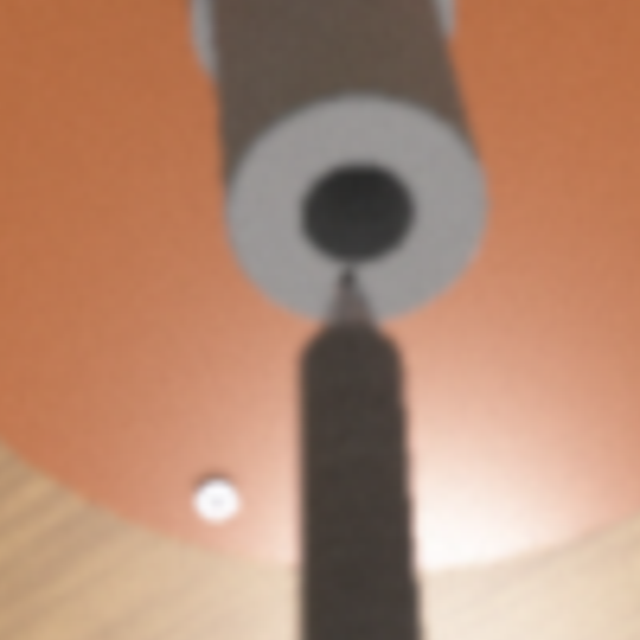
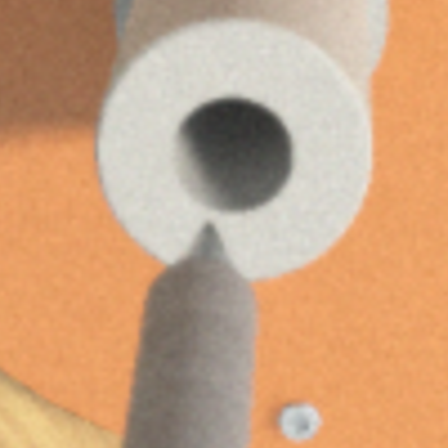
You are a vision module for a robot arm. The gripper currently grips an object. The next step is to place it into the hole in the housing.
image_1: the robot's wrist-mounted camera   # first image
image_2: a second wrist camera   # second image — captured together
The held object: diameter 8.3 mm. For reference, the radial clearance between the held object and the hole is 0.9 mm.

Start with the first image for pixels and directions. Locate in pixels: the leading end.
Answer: [347, 272]

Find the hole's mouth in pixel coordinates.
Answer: [357, 214]

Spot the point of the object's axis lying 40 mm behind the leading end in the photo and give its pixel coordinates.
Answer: [359, 568]

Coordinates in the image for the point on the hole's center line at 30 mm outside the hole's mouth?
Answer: [390, 402]

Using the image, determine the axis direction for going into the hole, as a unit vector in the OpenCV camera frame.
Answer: [-0.14, -0.50, 0.85]

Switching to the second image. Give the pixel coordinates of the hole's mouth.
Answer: [232, 155]

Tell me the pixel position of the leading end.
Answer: [209, 226]

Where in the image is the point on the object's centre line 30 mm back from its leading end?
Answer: [189, 412]

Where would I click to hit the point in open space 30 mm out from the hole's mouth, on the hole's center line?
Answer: [214, 294]

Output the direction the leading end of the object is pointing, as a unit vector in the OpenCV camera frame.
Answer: [0.04, -0.45, 0.89]

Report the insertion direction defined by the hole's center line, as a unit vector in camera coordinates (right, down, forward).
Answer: [0.04, -0.39, 0.92]

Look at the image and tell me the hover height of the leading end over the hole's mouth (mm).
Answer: 12 mm

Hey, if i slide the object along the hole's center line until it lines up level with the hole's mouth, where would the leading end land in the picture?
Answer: [217, 175]

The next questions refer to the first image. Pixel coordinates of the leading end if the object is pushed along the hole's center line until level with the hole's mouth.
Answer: [336, 202]

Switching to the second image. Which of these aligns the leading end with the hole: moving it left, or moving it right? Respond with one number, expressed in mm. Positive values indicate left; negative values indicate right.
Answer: -1

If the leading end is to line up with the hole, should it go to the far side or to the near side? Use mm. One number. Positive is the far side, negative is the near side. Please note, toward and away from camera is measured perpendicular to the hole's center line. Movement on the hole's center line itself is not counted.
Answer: -2

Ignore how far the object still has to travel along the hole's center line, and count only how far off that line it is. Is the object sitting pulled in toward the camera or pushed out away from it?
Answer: Pushed out away from the camera, 2 mm.

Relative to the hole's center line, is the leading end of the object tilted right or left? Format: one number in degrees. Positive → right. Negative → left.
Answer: -1

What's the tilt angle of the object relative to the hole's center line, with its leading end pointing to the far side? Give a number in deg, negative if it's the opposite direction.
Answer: -3

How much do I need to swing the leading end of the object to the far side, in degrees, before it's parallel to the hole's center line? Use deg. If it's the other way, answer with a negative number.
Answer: 3

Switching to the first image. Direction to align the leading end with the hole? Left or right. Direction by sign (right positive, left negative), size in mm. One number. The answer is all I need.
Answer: 2

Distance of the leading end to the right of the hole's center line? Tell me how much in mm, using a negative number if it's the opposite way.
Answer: -2
